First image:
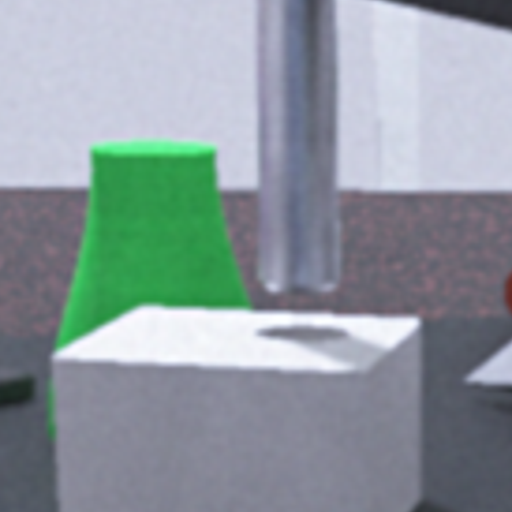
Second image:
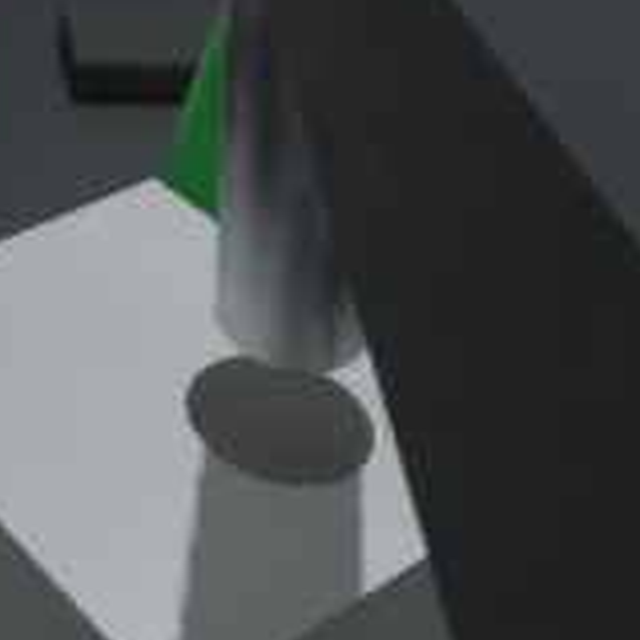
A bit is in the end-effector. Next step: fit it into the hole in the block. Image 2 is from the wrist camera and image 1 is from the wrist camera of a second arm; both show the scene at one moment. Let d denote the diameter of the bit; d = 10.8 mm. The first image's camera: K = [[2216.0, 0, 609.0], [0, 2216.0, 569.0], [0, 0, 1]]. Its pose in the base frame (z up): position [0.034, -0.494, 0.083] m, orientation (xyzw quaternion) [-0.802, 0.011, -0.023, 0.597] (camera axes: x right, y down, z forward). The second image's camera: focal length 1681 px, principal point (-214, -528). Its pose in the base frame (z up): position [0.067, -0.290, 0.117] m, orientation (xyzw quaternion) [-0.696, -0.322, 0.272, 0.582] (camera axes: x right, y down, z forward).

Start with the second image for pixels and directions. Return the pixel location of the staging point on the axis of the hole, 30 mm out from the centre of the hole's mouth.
(298, 42)
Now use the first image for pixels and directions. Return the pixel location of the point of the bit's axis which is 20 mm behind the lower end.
(298, 139)
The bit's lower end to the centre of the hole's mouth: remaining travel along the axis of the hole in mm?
6.0 mm
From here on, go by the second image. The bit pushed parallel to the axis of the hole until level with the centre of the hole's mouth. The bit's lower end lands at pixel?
(284, 406)
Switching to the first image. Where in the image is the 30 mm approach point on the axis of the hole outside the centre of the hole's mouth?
(298, 110)
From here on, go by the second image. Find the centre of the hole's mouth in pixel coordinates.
(278, 417)
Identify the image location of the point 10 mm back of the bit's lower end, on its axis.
(295, 212)
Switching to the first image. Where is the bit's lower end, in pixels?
(300, 287)
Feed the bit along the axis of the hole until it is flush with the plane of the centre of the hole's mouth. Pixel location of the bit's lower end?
(300, 331)
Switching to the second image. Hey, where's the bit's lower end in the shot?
(288, 334)
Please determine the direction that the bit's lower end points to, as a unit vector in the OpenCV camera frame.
[0.00, 0.98, 0.18]
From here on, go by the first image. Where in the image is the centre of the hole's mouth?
(302, 332)
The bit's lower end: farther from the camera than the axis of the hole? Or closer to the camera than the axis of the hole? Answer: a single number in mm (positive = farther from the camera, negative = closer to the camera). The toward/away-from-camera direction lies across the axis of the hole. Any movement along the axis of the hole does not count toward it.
1.3
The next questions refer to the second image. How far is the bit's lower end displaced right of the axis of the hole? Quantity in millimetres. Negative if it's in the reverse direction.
0.4
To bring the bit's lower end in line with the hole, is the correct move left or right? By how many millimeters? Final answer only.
0.4 mm left
